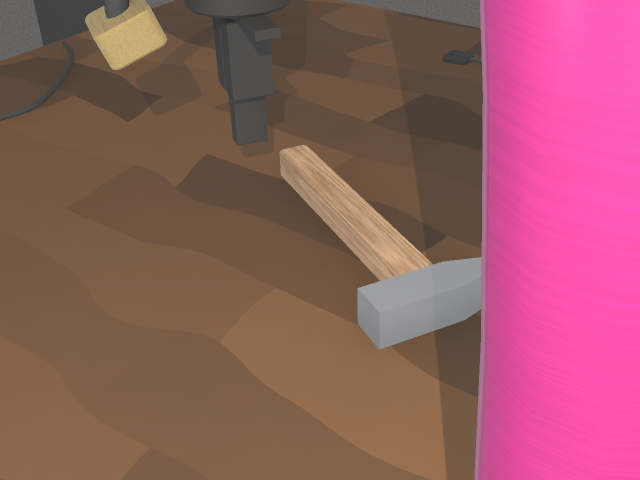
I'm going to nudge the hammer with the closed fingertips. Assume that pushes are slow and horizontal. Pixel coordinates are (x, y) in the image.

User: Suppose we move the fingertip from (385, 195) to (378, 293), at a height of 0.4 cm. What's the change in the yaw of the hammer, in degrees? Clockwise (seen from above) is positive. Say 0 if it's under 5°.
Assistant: -56
